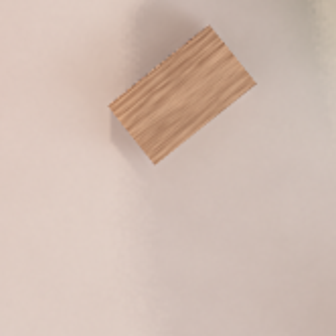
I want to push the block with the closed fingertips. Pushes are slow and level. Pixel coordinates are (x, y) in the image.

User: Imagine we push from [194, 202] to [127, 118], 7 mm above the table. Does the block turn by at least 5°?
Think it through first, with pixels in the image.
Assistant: In the image, it goes mostly up.
The center of mass is at [181, 93].
The push's line passes left of the center of mass.
Pushing up, left of the center of mass, turns it clockwise.
Answer: Yes
